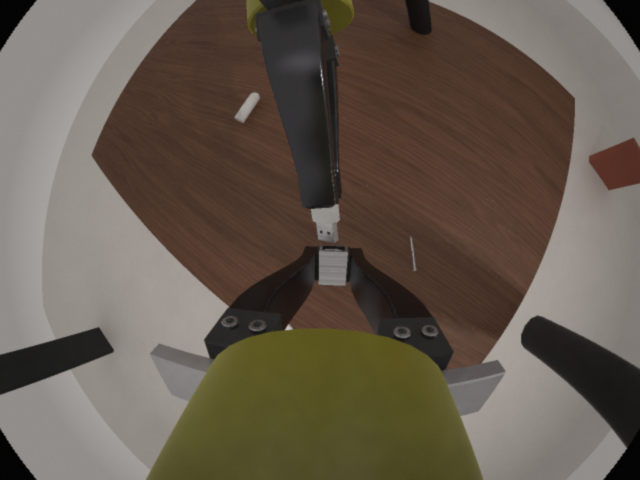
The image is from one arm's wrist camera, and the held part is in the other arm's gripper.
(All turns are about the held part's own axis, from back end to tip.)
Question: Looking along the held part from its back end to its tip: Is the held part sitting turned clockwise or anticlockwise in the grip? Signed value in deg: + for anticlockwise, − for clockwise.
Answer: -28

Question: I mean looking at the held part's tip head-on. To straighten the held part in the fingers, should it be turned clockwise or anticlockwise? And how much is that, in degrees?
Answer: Clockwise, 28°

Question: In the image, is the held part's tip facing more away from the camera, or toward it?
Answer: Away

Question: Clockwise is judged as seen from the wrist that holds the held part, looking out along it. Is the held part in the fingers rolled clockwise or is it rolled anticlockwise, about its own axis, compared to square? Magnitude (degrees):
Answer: Clockwise, 28°
